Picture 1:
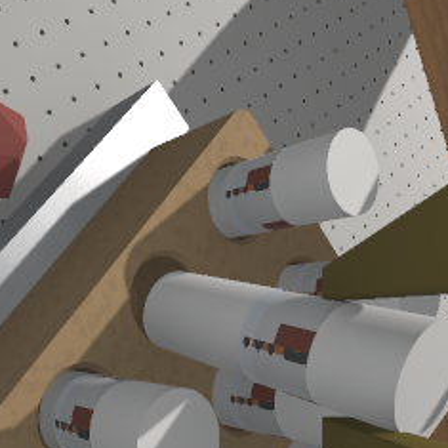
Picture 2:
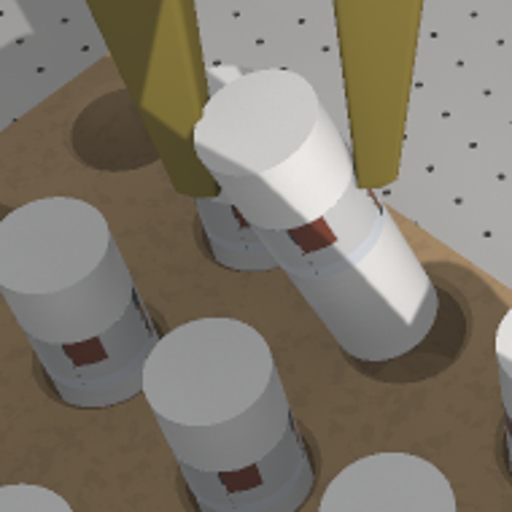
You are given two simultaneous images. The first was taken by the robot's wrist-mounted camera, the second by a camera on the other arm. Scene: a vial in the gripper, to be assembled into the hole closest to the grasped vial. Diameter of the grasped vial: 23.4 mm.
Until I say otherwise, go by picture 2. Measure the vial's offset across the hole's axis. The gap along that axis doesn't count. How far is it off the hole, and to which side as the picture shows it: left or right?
3.2 mm to the left

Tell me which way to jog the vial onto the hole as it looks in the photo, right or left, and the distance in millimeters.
Right, 3.2 millimeters

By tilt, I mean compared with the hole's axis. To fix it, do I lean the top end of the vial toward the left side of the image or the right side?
Right side

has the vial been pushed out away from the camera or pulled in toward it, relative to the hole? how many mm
pushed out away from the camera, 2.0 mm
